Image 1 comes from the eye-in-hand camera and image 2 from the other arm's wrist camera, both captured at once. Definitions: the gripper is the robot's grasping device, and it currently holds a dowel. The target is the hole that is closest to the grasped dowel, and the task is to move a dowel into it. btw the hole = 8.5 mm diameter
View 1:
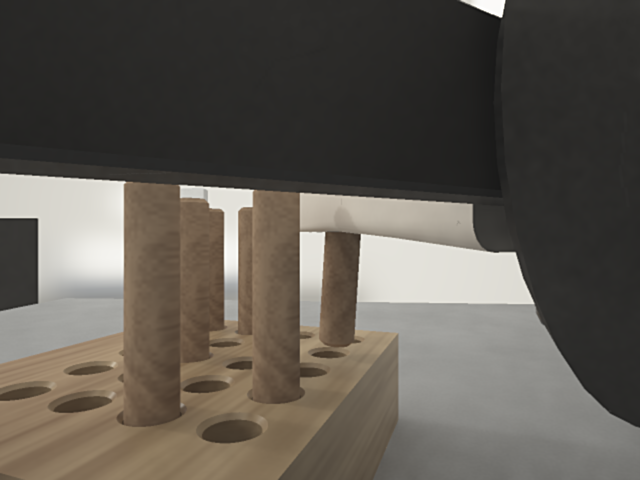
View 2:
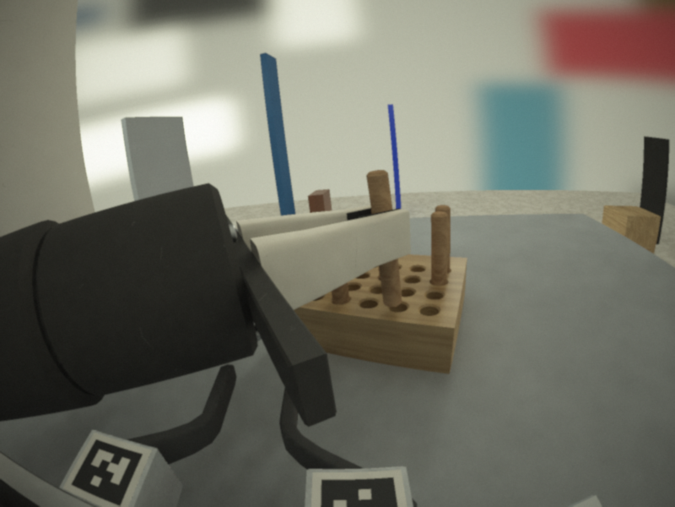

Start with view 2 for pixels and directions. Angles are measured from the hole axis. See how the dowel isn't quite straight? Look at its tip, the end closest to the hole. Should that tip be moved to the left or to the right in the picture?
Left
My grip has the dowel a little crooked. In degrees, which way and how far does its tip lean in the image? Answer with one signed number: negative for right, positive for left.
-3°
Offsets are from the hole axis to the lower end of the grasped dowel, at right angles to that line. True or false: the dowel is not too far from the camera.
True
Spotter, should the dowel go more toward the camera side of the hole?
No
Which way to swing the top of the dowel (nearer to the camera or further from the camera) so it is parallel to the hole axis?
further
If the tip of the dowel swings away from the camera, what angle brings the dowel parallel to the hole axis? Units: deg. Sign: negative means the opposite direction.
-3
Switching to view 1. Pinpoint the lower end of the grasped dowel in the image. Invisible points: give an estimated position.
(336, 343)
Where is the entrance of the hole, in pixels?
(328, 352)
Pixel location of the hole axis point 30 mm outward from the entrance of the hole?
(329, 225)
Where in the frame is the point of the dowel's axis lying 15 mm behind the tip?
(340, 278)
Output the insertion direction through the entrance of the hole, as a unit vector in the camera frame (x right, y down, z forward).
[0.00, 1.00, 0.00]
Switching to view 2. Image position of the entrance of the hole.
(398, 306)
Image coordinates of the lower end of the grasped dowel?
(392, 303)
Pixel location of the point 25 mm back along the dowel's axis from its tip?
(387, 251)
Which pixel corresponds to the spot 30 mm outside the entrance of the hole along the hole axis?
(396, 242)
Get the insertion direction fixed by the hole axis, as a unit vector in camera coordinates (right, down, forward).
[0.11, 0.93, 0.34]
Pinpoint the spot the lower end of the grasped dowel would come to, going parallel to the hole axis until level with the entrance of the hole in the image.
(392, 308)
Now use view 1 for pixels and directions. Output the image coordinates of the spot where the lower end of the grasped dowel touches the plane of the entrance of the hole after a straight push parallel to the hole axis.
(336, 355)
